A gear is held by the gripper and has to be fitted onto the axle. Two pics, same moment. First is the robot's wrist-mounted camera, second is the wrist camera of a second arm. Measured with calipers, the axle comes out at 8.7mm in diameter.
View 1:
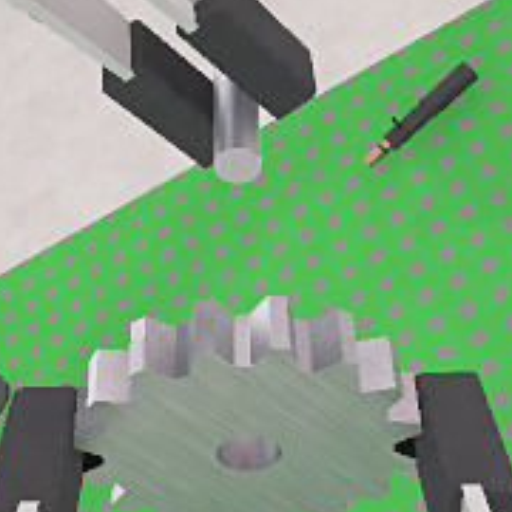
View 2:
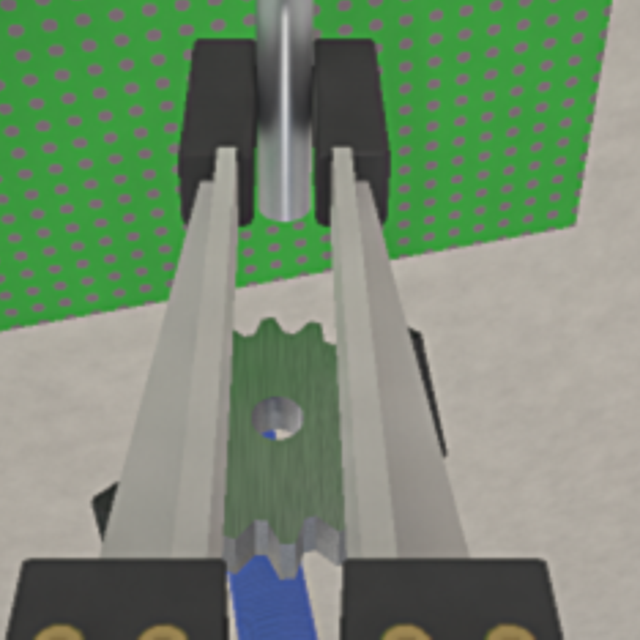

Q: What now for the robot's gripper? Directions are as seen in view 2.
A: Move the gear 1.4 mm to the right and 2.8 mm nearer to the camera. Then push it straight on.
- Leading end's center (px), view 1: (247, 404)
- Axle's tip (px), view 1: (237, 165)
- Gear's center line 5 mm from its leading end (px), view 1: (248, 431)
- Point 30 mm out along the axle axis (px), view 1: (240, 287)
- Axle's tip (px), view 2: (284, 205)
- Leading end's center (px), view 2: (277, 417)
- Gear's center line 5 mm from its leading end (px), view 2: (277, 436)
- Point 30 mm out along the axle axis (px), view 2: (284, 342)
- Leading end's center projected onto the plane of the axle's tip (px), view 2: (276, 194)
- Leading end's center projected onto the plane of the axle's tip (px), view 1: (241, 178)

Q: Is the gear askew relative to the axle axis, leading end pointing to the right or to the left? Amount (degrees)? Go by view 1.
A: 0°
